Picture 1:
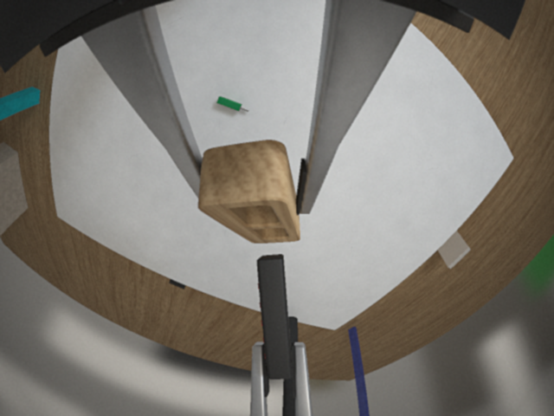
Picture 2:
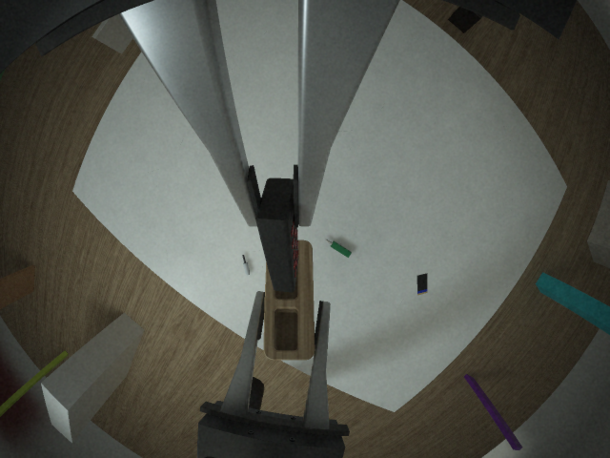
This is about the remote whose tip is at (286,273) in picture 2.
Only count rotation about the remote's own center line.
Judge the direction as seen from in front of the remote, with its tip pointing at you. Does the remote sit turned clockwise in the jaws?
No
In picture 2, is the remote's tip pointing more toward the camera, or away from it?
Away
